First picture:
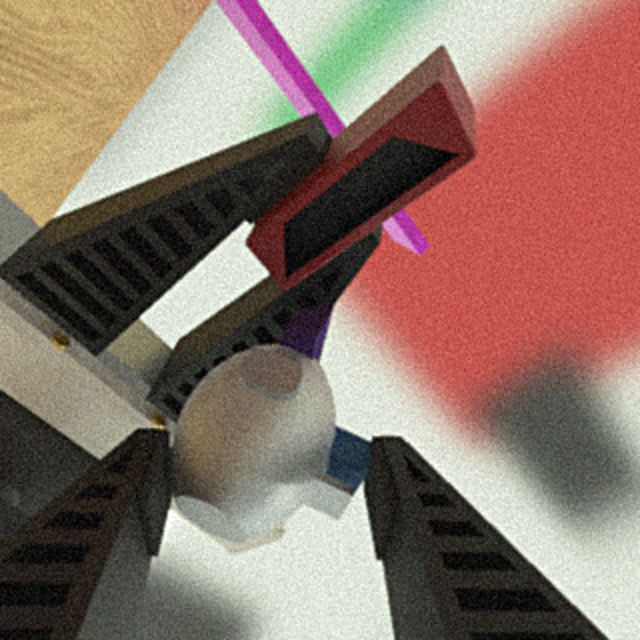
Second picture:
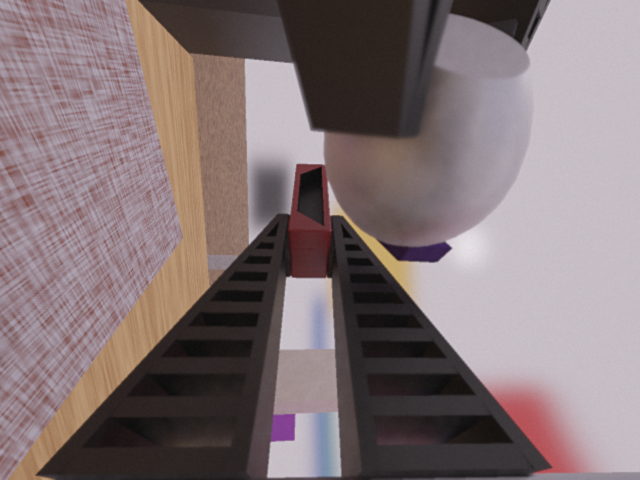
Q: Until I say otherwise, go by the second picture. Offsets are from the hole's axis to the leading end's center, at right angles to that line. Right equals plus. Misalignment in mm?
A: 22.6 mm
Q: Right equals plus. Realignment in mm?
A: -22.6 mm
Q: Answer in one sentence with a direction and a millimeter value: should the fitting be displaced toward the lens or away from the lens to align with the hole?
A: It should be displaced 22.2 mm away from the lens.
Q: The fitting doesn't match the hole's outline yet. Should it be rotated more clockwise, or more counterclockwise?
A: It should be rotated more clockwise.
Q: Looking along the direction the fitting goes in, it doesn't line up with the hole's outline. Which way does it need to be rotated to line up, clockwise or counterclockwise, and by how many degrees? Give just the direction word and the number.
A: clockwise 38
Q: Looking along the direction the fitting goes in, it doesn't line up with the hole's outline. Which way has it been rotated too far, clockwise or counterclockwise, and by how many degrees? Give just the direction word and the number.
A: counterclockwise 38
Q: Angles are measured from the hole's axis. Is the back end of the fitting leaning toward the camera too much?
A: Yes
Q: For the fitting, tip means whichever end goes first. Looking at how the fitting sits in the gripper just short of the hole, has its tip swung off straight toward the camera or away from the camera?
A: Its tip has swung 17° away from the camera.
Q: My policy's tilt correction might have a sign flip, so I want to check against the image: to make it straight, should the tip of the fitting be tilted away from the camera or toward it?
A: The tip should be tilted toward the camera.
